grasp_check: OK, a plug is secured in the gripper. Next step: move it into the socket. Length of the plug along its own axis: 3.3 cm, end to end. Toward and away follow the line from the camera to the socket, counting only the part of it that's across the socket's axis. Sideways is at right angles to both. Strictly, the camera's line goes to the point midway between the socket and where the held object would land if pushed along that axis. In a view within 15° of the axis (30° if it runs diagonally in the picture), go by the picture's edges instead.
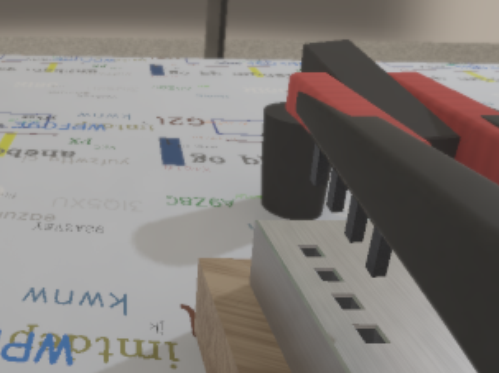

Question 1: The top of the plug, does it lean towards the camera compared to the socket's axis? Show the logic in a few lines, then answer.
If it were straight, the plug would be seen about 62° from end-on
It's seen about 48° from end-on
Its top leans 62 - 48 = 14° towards the camera, so its bottom points away from the camera
=> Yes
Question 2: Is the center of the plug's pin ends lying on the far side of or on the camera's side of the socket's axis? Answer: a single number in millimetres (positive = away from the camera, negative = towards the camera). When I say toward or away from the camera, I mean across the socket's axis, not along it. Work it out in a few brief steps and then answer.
Bottom at x=343, y=222, socket at x=337, y=287
Gap along the axis ≈ 10.7 mm
Pushed straight in, it lands at x=337, y=269
Its miss has a component of 17.4 px away from the camera
Scale that way ≈ 2.82 px/mm
Offset = 17.4 / 2.82 = 6.2 mm
=> 6.2
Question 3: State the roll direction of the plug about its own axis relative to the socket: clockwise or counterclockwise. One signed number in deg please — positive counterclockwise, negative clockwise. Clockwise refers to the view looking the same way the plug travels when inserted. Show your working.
Across its bottom, its midline runs from x=337, y=223 to x=349, y=221
Matched to the socket, that would run from x=337, y=222 to x=349, y=222
So it's rolled about 1° counterclockwise
=> 1
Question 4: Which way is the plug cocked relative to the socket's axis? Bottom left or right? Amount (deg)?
Left, 2 degrees
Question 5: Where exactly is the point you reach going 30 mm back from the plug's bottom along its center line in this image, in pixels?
x=366, y=94
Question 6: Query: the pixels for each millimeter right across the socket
6.0
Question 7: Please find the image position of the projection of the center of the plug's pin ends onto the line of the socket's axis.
x=344, y=238
